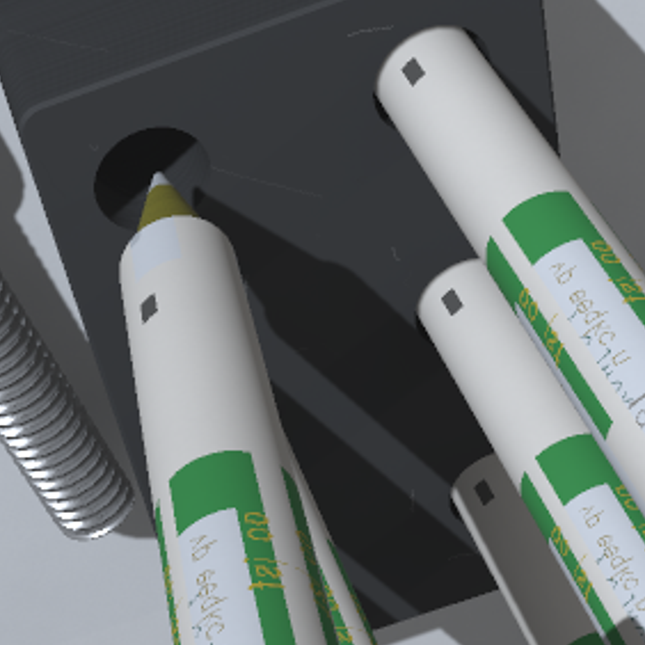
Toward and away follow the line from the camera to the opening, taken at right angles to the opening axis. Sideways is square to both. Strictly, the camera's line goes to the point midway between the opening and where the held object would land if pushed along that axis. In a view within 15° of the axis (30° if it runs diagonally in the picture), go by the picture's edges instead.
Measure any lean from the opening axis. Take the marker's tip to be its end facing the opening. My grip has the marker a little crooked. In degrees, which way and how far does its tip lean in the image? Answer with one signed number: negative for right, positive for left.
-5°

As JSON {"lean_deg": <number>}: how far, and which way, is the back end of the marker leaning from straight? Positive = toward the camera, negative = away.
{"lean_deg": 11}

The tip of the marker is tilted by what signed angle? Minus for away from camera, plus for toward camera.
-11°

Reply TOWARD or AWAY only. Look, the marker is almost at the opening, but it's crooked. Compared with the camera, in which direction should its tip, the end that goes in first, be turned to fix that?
TOWARD

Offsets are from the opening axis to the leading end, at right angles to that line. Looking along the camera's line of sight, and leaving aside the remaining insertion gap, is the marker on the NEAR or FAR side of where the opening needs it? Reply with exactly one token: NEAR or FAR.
NEAR

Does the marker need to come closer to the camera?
No.
